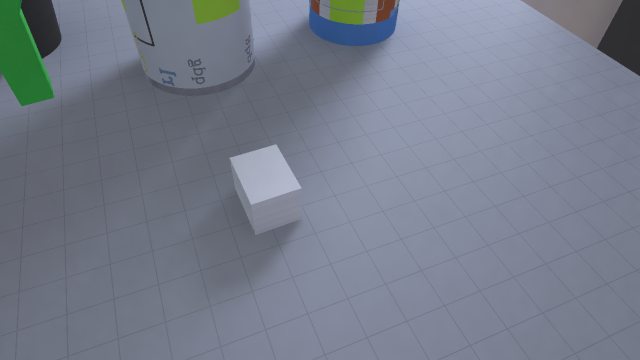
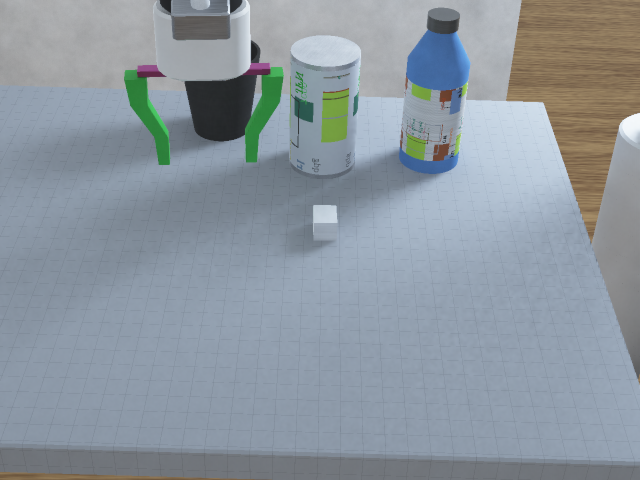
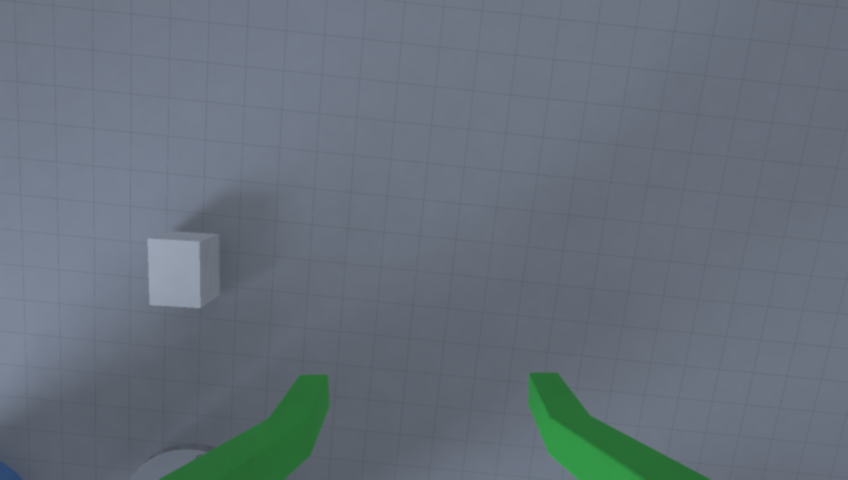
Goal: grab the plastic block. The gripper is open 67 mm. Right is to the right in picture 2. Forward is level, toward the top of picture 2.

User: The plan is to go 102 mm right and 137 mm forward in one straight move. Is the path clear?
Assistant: No.
